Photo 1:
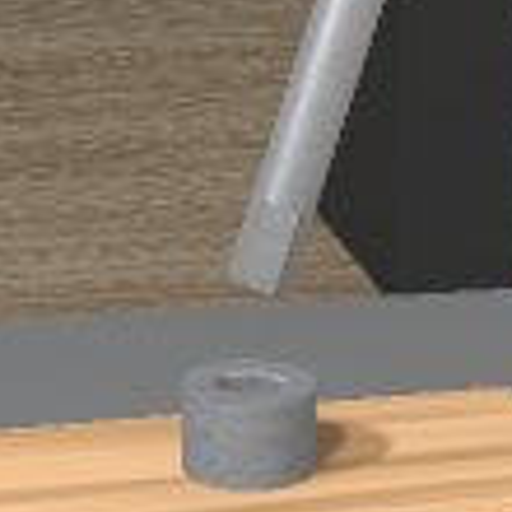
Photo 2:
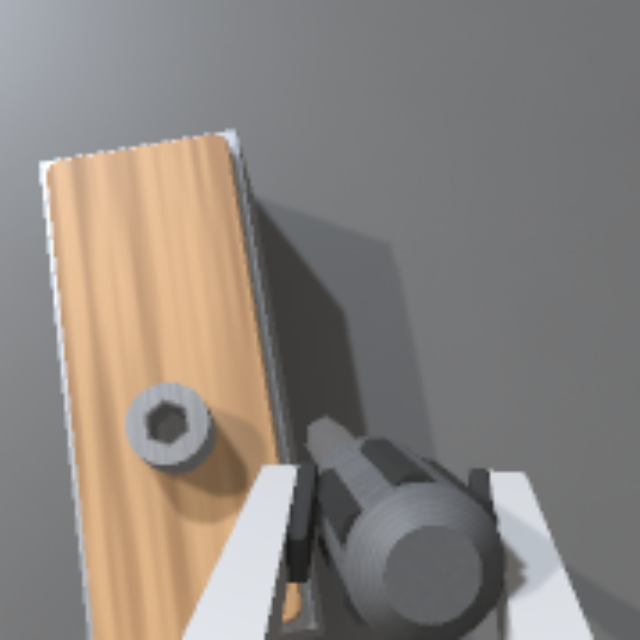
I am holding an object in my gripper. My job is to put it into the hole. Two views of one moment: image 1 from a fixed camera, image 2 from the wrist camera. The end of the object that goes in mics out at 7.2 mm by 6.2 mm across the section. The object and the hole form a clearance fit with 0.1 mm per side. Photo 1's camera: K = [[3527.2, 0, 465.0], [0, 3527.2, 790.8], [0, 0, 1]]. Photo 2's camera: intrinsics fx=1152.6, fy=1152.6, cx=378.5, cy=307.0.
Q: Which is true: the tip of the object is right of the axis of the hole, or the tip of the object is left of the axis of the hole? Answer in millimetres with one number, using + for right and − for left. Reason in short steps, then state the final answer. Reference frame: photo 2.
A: Tip at (324, 436), hole at (166, 422)
Gap along the axis ≈ 1.1 mm
Pushed straight in, it lands at (325, 438)
Its miss has a component of 158.8 px right
Scale that way ≈ 5.79 px/mm
Offset = 158.8 / 5.79 = 27.4 mm
So: 27.4
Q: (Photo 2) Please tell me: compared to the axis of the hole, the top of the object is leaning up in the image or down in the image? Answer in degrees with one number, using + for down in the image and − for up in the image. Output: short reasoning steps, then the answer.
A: Tip at (324, 436)
50 mm back along its center line: (364, 487)
If it were straight, that would be at (304, 358)
The difference has a component of 123.3 px down in the image
At about 7.6 px/mm, that's 123.3 / 7.6 = 16.2 mm
Its top leans asin(16.2 / 50) = 19° that way, so its tip points up in the image
So: 19
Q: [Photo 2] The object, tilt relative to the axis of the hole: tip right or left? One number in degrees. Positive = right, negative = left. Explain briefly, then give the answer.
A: Tip at (324, 436)
50 mm back along its center line: (364, 487)
If it were straight, that would be at (304, 358)
The difference has a component of 59.9 px right
At about 7.74 px/mm, that's 59.9 / 7.74 = 7.7 mm
Its top leans asin(7.7 / 50) = 9° that way, so its tip points left
So: -9
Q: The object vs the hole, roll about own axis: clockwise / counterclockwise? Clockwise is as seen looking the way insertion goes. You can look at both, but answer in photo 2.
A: Clockwise
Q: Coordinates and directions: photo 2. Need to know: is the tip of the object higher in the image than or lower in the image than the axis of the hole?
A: Lower
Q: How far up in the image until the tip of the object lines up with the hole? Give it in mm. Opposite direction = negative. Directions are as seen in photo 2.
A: 2.7
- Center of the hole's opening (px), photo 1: (249, 382)
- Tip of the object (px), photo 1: (254, 289)
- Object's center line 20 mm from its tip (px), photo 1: (310, 119)
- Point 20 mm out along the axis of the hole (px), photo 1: (249, 199)
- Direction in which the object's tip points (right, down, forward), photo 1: [-0.33, 0.91, 0.24]
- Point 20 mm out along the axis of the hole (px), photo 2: (143, 395)
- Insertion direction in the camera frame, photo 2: [0.01, 0.31, 0.95]
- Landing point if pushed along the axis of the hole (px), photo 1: (254, 298)
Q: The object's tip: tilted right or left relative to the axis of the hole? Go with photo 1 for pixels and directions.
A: Left
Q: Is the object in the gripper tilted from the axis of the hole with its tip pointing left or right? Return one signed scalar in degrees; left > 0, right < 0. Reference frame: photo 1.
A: 18
